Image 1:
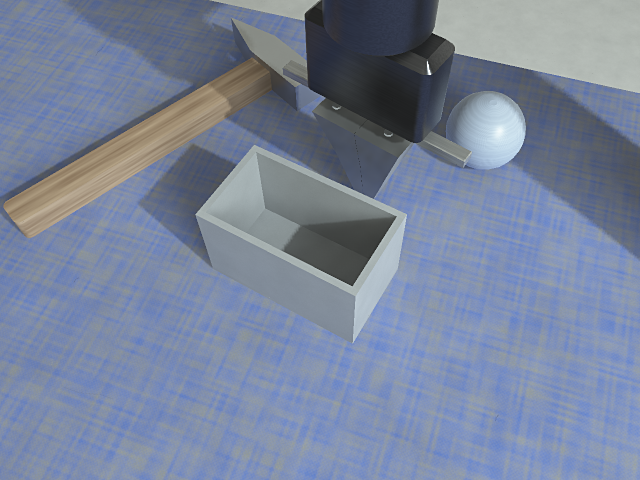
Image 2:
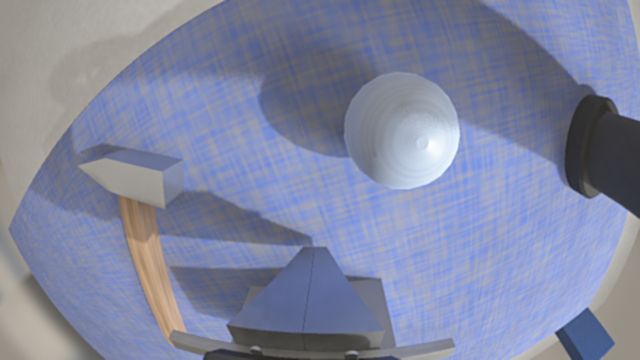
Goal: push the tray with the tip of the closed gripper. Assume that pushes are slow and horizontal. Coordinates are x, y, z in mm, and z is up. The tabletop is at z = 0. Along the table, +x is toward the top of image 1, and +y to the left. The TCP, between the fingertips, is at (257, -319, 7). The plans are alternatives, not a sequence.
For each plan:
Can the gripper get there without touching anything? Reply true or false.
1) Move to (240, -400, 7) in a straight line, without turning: true
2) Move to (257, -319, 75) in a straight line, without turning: true
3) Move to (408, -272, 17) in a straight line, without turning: false
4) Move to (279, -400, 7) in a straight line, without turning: false
